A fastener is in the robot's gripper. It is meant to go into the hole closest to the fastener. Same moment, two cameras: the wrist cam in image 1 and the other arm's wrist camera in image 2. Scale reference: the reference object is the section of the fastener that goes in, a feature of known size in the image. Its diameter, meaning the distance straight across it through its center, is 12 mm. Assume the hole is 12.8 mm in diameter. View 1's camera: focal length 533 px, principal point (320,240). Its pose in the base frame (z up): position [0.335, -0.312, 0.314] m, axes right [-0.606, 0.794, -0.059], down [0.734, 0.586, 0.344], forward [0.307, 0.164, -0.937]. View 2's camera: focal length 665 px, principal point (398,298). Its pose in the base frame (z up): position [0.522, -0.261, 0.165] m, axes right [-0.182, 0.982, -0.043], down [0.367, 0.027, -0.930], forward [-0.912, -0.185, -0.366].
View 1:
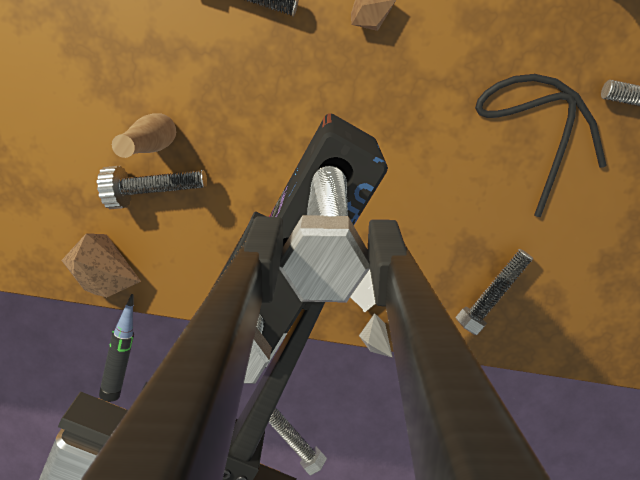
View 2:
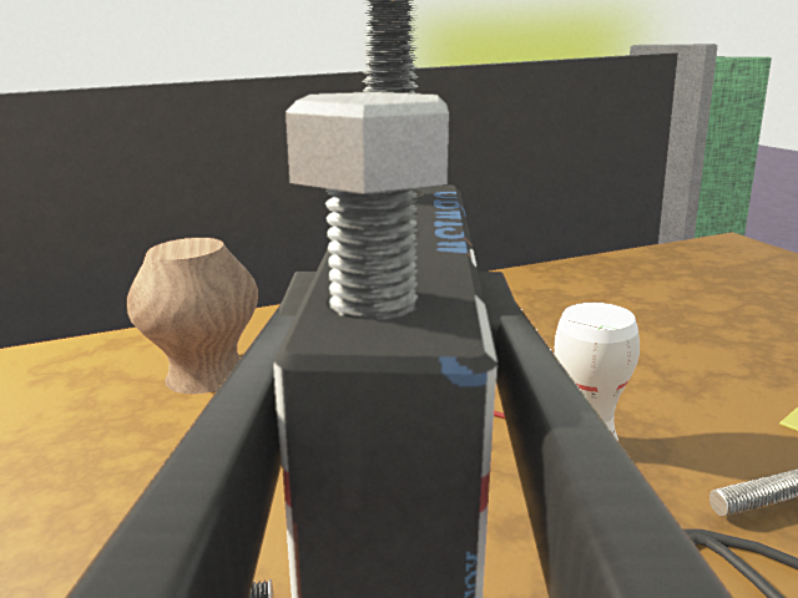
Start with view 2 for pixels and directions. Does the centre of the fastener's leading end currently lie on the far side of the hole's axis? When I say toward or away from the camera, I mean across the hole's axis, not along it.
no

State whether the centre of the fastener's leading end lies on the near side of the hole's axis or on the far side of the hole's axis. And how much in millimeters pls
near side, 2.2 mm

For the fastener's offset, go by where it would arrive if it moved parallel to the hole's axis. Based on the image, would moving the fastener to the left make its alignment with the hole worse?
Yes

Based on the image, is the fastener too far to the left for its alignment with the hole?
Yes

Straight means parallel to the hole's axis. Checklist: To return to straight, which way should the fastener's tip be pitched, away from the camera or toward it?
The tip should be pitched 2° toward the camera.

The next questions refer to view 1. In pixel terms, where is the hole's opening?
(335,175)

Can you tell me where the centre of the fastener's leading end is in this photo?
(329,182)

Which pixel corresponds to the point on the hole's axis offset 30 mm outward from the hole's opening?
(336,200)

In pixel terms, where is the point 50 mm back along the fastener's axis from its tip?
(325,240)

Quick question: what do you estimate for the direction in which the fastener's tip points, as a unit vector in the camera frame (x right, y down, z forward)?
[0.03, -0.40, 0.92]

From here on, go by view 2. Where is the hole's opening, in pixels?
(396,193)

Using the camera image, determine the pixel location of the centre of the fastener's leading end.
(390,177)

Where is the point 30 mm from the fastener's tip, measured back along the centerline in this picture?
(390,34)

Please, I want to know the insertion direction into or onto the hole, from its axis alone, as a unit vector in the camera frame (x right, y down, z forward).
[0.00, 0.93, 0.36]

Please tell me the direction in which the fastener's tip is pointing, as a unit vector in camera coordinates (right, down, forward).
[0.00, 0.92, 0.40]

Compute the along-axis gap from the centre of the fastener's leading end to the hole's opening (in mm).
4.3 mm

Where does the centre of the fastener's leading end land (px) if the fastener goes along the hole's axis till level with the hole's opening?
(390,195)

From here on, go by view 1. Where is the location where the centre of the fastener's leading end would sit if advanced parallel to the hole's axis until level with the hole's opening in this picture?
(329,179)

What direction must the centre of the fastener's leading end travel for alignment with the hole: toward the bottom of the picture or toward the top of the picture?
up

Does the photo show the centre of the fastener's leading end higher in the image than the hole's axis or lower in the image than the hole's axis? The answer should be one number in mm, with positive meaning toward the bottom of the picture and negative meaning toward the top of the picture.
1.4
